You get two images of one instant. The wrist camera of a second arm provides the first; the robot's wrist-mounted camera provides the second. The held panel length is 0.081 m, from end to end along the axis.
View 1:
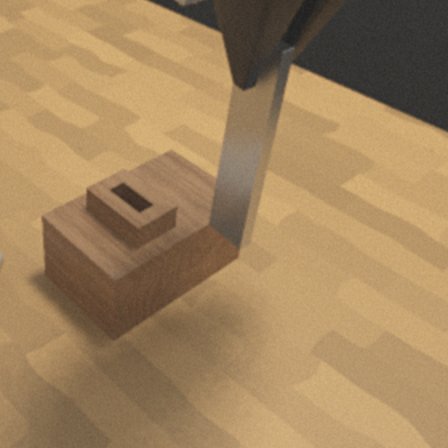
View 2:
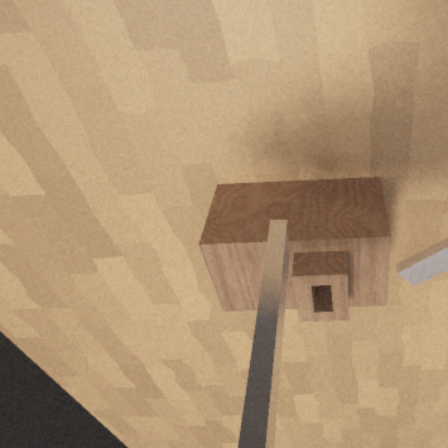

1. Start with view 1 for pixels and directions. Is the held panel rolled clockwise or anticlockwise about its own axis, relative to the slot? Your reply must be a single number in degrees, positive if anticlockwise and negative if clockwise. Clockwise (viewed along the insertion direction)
-3
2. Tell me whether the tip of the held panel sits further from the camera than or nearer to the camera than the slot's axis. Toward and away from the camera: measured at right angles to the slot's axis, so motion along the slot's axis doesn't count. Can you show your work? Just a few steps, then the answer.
View 1: leading end at (229, 234), slot at (131, 196)
View 2: leading end at (280, 236), slot at (322, 299)
Let g be the gap along the axis, d the offset away from view 1's camera, and s the offset to the right in view 1
s ≈ 38.9 mm
In view 1 it looks -12.2 mm out along the axis: 0.77 g + 0.64 d - 0.06 s = -12.2
In view 2 it looks -13.9 mm across the axis (right is positive): -0.71 d - 0.71 s = -13.9
Solving: g = 3.2 mm, d = -19.3 mm
Answer: Nearer
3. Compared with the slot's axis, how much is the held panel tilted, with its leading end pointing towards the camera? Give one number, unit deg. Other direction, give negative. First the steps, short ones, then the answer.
Leading end at (229, 234)
50 mm back along its center line: (250, 124)
If it were straight, that would be at (247, 122)
The difference has a component of 2.1 px nearer to the camera
At about 1.67 px/mm, that's 2.1 / 1.67 = 1.3 mm
Its rear end leans asin(1.3 / 50) = 1° that way, so its leading end points further from the camera
Answer: -1
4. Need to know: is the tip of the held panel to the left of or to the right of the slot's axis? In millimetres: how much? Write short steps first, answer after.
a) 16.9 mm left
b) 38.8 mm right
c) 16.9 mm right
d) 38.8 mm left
Leading end at (229, 234), slot at (131, 196)
Gap along the axis ≈ 2.8 mm
Pushed straight in, it lands at (228, 239)
Its miss has a component of 100.6 px to the right
Scale that way ≈ 2.59 px/mm
Offset = 100.6 / 2.59 = 38.8 mm
Answer: b
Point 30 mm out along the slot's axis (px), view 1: (133, 135)
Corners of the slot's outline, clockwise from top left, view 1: (109, 189), (123, 182), (153, 204), (139, 212)
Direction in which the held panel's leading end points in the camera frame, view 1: [-0.02, 0.78, 0.62]
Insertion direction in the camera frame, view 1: [0.00, 0.80, 0.60]
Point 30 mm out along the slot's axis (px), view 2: (322, 379)
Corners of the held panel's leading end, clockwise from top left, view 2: (270, 219), (287, 219), (289, 253), (274, 253)
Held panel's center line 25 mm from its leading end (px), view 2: (273, 304)
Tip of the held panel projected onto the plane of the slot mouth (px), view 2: (281, 230)
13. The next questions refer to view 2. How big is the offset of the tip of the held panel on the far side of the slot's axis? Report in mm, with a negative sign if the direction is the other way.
-40.2
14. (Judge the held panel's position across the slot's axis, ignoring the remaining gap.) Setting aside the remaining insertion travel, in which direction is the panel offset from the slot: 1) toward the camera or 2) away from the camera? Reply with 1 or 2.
1
